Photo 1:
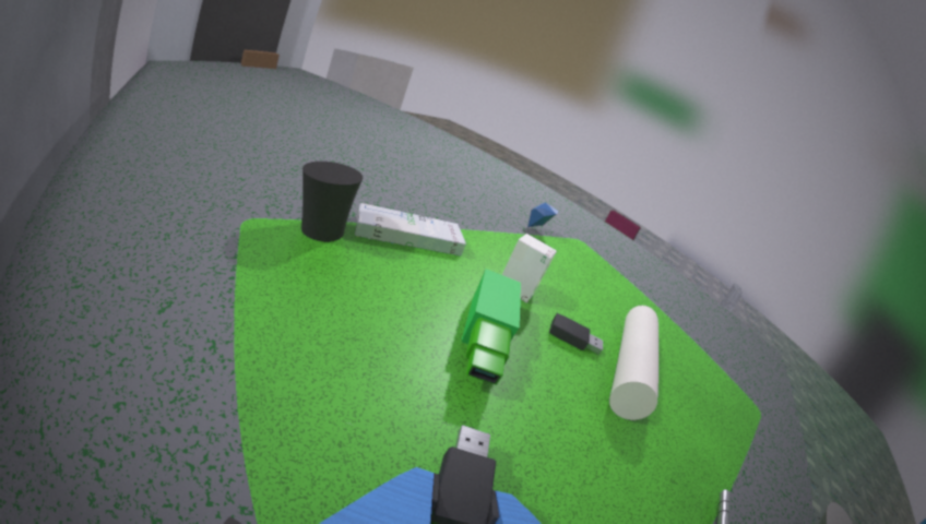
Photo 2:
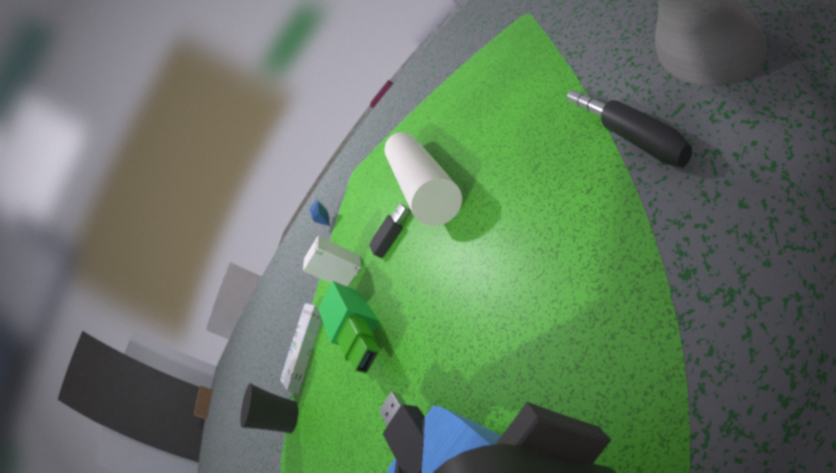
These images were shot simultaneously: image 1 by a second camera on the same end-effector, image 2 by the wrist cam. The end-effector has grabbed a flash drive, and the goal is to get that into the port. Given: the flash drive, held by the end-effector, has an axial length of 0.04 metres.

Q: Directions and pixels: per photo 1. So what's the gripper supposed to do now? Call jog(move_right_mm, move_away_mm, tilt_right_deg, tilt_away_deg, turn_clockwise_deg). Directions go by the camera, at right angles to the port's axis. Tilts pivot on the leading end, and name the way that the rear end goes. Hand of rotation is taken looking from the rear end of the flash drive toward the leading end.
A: jog(0.0, 0.0, 0, 0, 0)
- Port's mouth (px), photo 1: (484, 375)
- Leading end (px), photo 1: (474, 432)
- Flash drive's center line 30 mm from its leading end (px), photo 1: (461, 499)
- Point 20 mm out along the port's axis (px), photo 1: (478, 408)
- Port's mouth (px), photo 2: (366, 361)
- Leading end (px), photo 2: (389, 402)
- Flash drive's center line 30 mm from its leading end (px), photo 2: (418, 450)
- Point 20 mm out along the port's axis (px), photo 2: (379, 384)
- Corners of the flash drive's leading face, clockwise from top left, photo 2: (391, 391), (399, 392), (387, 412), (378, 410)
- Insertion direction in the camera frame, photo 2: [-0.43, -0.23, 0.87]
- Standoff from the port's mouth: 33 mm
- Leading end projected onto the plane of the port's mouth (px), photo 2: (366, 361)
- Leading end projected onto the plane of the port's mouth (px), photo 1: (484, 375)
